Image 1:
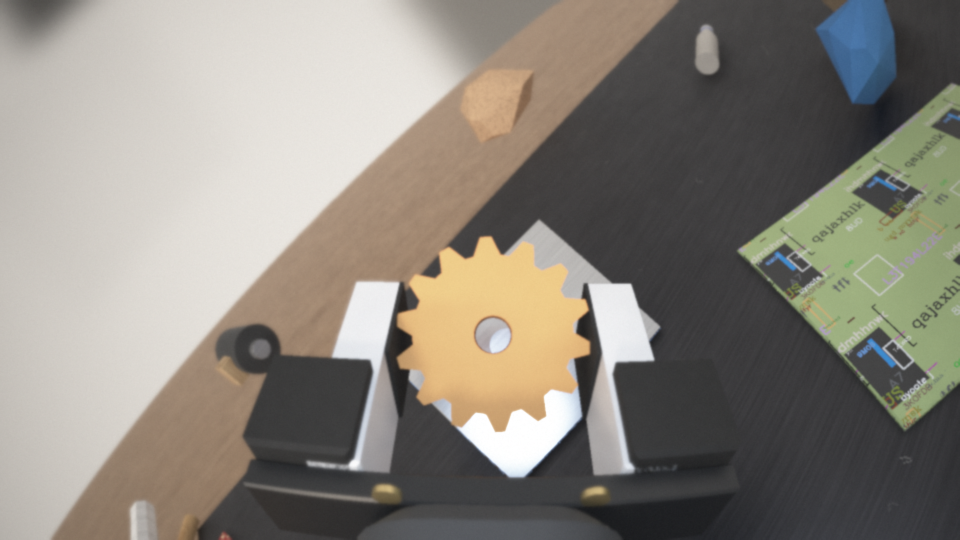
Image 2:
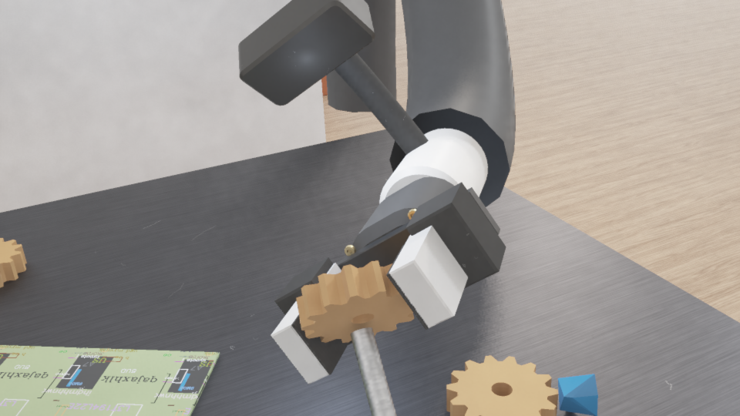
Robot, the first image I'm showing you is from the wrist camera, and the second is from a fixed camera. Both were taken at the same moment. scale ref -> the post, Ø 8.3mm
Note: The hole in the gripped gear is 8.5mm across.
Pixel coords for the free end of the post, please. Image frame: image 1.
[506, 344]
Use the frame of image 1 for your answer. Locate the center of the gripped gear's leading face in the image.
[493, 335]
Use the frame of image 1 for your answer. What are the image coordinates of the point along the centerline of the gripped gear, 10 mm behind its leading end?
[493, 334]
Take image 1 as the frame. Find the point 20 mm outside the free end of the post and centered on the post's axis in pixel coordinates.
[504, 331]
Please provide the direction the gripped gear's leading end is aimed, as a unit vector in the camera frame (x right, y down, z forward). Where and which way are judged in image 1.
[0.02, 0.15, 0.99]
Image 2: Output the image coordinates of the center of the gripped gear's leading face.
[362, 318]
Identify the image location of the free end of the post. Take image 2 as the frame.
[361, 331]
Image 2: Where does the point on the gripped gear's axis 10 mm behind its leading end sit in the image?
[357, 293]
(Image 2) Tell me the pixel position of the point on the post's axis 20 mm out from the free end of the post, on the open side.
[347, 279]
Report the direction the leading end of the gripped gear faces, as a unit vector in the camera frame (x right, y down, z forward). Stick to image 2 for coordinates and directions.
[0.21, 0.85, -0.49]
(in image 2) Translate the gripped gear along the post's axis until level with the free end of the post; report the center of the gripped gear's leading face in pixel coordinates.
[365, 328]
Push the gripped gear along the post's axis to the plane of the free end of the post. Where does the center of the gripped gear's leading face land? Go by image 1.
[493, 337]
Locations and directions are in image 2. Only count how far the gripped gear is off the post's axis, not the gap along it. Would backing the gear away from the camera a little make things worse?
No
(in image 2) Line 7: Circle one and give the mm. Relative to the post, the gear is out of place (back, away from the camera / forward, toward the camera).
Forward, toward the camera, 3 mm
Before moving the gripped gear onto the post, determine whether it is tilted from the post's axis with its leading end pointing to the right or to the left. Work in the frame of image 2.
Left
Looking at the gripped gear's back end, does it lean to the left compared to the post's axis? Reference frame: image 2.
No
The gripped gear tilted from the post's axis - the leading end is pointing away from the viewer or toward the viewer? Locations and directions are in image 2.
Toward
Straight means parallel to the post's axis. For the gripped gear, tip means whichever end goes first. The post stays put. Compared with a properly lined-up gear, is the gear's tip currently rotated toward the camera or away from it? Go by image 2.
The tip is rotated 9° toward the camera.
